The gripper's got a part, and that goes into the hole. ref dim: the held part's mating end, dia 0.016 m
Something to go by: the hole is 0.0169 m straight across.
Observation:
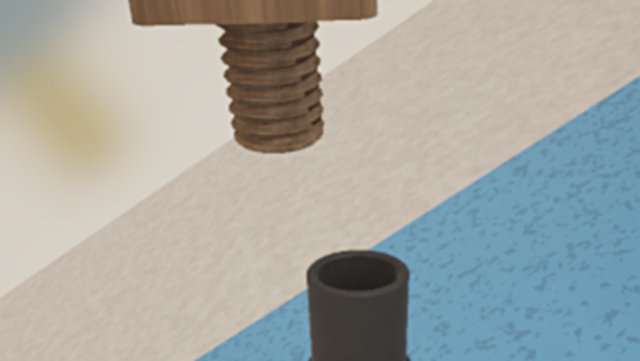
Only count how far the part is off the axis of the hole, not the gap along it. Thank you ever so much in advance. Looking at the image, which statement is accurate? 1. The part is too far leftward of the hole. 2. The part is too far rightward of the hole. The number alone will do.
1
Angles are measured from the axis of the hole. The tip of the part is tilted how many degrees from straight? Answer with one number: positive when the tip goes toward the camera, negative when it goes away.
-7°
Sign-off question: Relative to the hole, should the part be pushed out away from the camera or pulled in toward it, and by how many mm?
Out away from the camera, 7.6 mm
